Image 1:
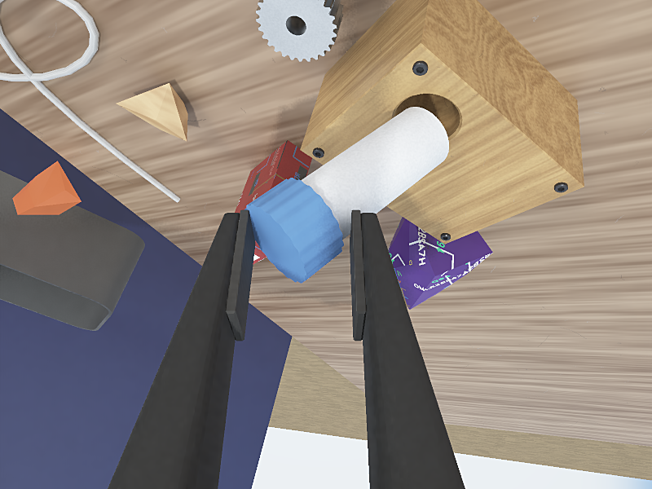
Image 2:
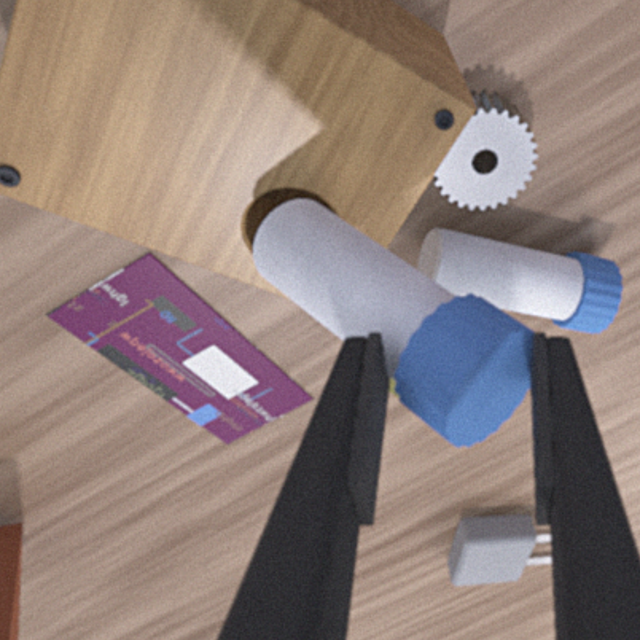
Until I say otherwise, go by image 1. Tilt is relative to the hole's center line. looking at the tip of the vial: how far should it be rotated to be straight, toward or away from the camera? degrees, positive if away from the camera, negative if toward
-6°
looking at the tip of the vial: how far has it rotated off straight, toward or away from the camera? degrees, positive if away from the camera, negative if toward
+6°
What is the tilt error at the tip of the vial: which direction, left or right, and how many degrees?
Right, 34°
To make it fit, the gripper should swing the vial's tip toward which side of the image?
Left
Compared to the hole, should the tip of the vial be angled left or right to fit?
Left.
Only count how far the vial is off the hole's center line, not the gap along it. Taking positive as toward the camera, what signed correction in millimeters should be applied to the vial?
+1.0 mm
